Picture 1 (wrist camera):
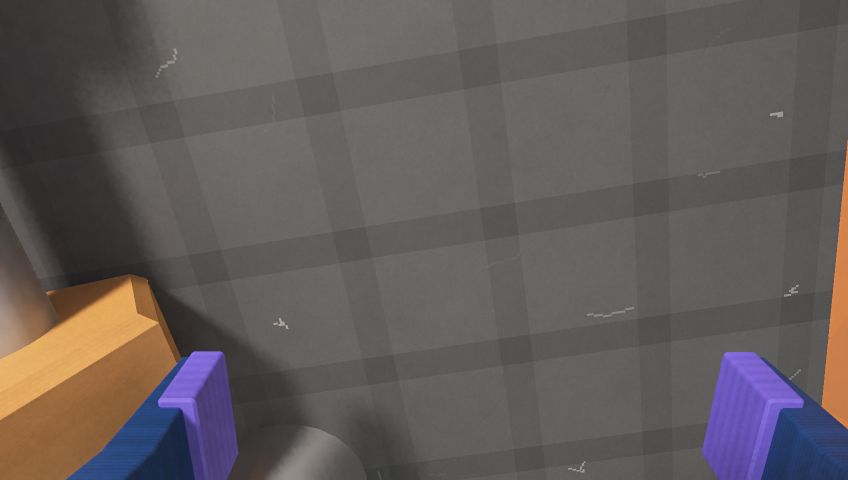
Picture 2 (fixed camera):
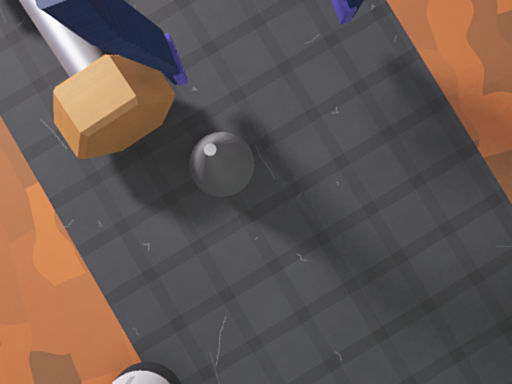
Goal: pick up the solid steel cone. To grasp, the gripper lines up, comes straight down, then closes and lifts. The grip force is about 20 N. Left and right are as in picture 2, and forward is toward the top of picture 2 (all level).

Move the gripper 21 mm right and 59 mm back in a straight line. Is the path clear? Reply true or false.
false
